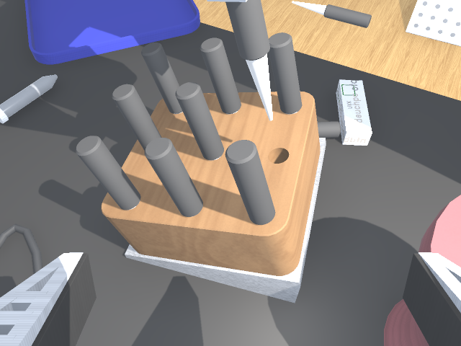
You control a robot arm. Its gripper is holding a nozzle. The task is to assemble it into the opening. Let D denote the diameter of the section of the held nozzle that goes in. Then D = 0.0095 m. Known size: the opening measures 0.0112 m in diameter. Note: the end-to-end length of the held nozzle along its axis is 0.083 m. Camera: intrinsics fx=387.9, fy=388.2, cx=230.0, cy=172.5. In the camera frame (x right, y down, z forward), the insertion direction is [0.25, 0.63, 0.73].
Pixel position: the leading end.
(271, 119)

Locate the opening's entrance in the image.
(278, 155)

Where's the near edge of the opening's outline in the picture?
(280, 163)

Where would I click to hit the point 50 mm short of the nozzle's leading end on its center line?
(248, 23)

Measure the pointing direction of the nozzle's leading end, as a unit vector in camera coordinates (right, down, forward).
[0.25, 0.63, 0.73]

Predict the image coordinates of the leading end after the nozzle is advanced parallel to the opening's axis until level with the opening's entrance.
(279, 155)
